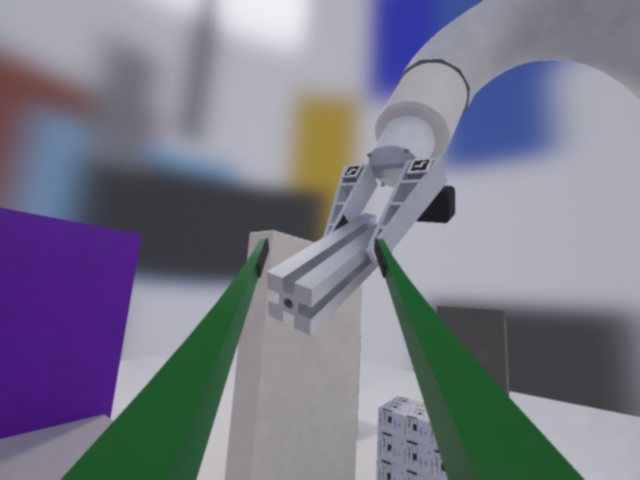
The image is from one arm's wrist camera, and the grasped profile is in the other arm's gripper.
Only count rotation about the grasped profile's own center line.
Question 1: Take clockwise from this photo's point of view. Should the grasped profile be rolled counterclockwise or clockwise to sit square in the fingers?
Counterclockwise
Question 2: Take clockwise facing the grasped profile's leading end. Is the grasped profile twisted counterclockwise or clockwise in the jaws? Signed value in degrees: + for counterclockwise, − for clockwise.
-13
